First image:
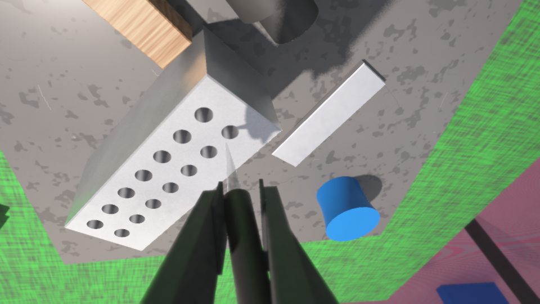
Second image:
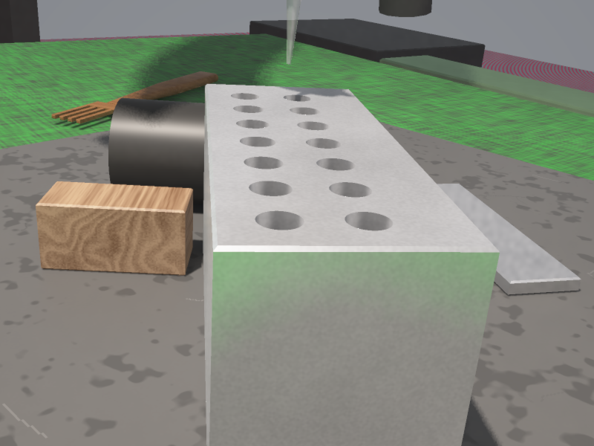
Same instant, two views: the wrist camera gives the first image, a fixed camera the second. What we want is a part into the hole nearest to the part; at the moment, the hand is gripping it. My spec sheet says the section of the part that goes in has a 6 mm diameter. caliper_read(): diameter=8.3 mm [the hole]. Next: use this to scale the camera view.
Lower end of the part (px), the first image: (226, 143)
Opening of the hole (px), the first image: (230, 132)
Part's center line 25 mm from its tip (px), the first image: (233, 184)
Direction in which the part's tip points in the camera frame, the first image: [-0.22, -0.65, 0.72]
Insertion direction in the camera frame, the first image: [-0.18, -0.66, 0.73]
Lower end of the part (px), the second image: (288, 63)
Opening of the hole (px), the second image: (297, 98)
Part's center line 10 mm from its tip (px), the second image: (291, 28)
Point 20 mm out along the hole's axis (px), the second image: (301, 28)
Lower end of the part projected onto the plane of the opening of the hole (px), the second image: (286, 98)
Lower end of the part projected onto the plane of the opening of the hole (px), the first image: (224, 129)
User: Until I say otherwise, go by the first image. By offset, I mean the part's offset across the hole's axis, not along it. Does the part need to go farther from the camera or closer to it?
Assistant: Farther from the camera, by 2 mm.
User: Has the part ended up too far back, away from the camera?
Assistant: No
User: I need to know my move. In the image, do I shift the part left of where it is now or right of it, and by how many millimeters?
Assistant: Right of it, 3 mm
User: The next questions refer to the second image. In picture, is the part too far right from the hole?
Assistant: No
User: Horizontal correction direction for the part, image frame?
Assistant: right
